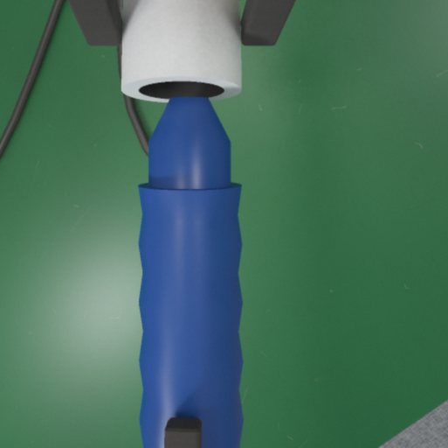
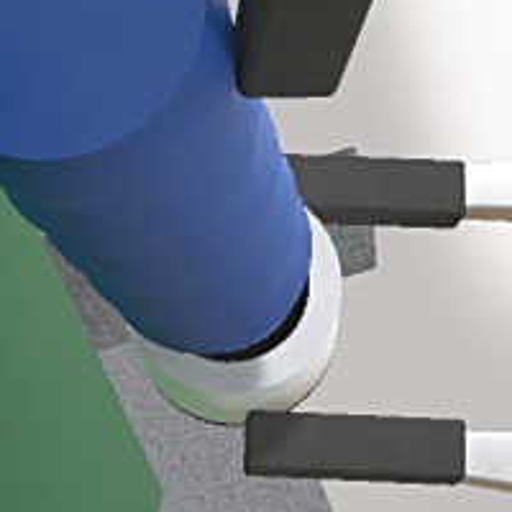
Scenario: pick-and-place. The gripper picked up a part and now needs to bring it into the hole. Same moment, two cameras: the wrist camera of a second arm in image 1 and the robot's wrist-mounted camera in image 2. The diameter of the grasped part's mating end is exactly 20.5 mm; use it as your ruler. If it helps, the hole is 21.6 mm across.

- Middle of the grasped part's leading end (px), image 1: x=189, y=98
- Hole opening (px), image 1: x=181, y=91
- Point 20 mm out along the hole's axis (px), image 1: x=181, y=171
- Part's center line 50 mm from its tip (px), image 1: x=190, y=299
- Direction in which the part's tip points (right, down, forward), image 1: [-0.01, -1.00, 0.01]
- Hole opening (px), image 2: x=229, y=285
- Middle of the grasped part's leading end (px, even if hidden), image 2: x=234, y=295
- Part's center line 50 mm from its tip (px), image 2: x=154, y=170
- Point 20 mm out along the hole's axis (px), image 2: x=224, y=241
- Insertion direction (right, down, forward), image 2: [0.12, 0.22, 0.97]
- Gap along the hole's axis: 2 mm
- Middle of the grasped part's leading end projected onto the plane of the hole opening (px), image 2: x=234, y=299
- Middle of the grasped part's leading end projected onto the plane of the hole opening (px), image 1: x=189, y=90

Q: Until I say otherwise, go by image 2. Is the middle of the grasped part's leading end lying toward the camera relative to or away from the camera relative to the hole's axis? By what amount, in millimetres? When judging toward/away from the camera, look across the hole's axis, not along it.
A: Toward, 2 mm

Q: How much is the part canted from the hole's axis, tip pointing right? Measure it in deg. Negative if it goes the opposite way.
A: 7
